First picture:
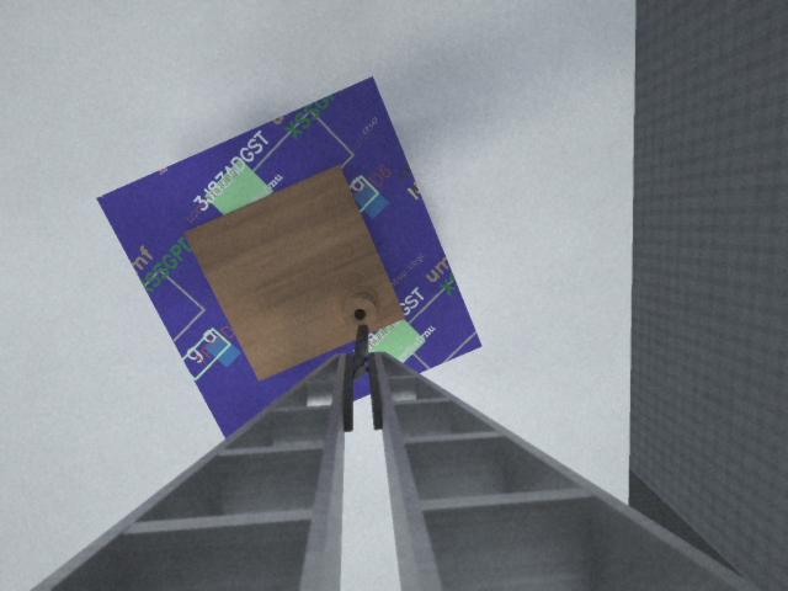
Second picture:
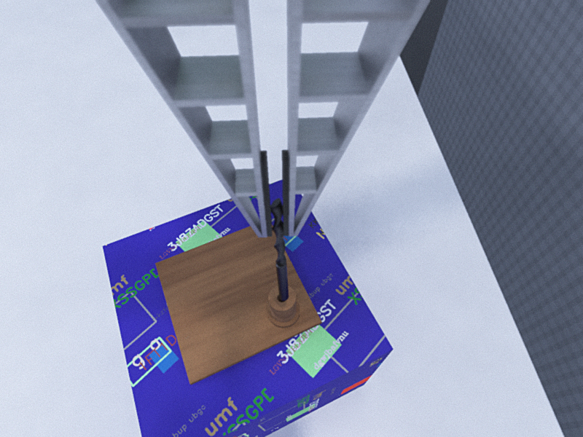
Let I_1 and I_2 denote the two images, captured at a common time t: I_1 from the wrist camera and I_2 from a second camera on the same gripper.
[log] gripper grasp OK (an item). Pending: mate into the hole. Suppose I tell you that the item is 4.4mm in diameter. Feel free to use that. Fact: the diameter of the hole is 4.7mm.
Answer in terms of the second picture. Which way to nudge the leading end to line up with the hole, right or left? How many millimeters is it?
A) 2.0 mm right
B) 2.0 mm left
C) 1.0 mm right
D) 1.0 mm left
D
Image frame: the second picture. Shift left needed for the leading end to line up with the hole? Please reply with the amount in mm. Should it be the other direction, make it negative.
1.0
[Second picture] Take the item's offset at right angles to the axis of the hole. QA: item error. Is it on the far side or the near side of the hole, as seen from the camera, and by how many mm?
Near side, 4.0 mm
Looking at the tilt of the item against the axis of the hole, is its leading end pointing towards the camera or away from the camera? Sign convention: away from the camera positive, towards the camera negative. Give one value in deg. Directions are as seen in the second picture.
-4
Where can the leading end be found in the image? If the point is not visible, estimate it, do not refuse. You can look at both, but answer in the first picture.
[363, 329]
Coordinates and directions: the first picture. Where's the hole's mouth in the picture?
[360, 314]
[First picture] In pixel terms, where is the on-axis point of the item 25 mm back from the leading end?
[362, 341]
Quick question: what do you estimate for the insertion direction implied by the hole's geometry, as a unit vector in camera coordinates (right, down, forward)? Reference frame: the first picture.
[-0.05, -0.17, 0.98]
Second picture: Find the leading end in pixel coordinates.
[284, 296]
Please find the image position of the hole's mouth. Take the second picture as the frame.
[282, 297]
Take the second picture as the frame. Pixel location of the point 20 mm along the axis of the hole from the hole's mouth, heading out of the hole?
[280, 281]
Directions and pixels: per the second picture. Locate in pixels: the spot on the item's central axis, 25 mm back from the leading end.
[281, 270]
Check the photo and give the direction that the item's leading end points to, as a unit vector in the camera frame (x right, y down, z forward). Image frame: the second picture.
[0.02, 0.61, 0.79]
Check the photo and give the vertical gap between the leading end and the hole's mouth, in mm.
10.5
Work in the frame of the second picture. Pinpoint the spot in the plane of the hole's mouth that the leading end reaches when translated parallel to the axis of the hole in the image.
[284, 304]
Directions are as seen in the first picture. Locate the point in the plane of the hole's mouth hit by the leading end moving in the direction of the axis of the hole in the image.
[363, 323]
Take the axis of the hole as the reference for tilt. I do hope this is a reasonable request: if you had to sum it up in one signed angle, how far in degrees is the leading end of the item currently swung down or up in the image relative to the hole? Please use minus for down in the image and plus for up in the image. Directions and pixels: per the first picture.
-4°
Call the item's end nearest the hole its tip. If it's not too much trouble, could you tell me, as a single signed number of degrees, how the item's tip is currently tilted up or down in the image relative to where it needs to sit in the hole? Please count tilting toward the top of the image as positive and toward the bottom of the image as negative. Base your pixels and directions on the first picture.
-4°
